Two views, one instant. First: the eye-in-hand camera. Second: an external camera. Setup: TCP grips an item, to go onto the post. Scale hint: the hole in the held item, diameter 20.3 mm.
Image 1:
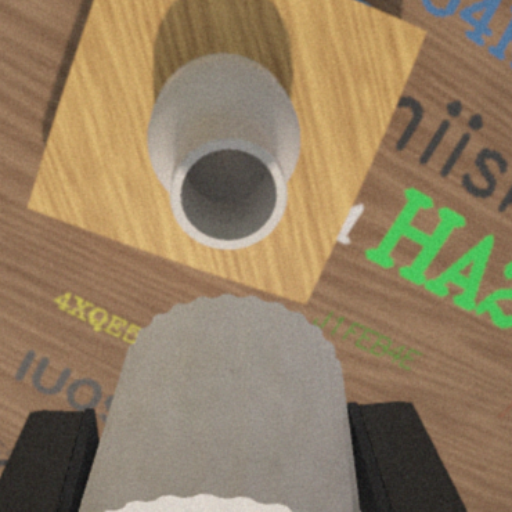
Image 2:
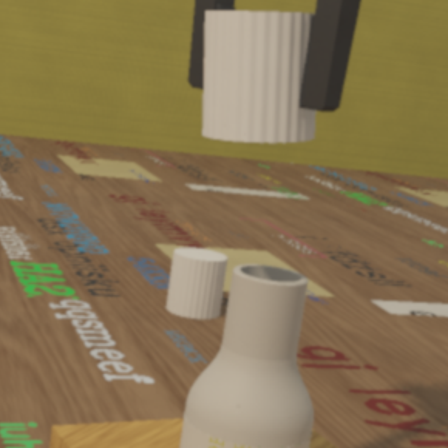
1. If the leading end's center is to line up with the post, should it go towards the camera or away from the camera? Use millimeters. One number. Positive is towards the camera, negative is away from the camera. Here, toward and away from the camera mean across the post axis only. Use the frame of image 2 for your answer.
-9.3
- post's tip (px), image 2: (270, 273)
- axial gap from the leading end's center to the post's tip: 34.2 mm
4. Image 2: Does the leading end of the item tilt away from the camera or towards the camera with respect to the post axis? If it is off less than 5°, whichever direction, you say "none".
none
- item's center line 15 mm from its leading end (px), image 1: (224, 477)
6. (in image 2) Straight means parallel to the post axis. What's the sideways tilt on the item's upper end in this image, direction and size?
Left, 6.4°
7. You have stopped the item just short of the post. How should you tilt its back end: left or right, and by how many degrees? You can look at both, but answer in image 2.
Right, 6.4°
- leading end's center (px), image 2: (258, 136)
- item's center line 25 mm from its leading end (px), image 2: (262, 27)
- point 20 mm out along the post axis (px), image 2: (282, 194)
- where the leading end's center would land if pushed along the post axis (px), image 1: (226, 265)
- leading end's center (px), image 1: (232, 385)
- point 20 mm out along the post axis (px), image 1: (232, 245)
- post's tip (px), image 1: (228, 195)
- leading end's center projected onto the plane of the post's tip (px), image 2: (237, 277)
